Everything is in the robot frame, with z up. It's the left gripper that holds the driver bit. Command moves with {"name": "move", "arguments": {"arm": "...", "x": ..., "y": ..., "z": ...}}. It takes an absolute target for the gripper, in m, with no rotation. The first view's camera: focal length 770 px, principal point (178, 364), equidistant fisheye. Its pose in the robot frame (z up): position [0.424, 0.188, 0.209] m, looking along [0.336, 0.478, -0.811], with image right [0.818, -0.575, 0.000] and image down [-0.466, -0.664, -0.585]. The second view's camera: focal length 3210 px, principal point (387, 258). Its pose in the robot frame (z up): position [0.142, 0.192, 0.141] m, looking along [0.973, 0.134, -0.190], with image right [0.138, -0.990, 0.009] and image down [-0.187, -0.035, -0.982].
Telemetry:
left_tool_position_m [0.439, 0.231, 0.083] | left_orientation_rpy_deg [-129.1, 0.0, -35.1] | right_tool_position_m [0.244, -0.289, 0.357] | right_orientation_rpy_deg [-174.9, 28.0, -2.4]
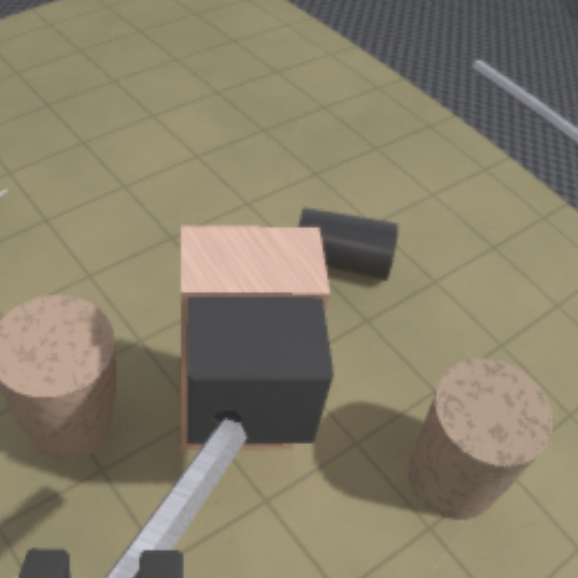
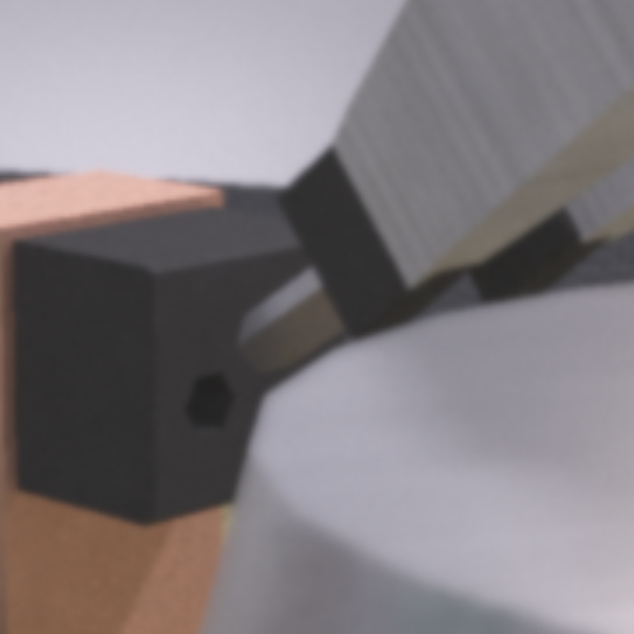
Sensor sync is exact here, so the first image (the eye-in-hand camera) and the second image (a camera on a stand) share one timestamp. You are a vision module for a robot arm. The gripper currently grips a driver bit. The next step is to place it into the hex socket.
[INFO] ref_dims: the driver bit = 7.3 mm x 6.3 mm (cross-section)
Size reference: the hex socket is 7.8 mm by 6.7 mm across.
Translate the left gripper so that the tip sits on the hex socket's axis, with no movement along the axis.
{"name": "move", "arguments": {"arm": "left", "x": 0.439, "y": 0.231, "z": 0.075}}
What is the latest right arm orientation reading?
[-174.9, 28.0, -2.4]
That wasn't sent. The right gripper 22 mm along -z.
{"name": "move", "arguments": {"arm": "right", "x": 0.244, "y": -0.289, "z": 0.335}}
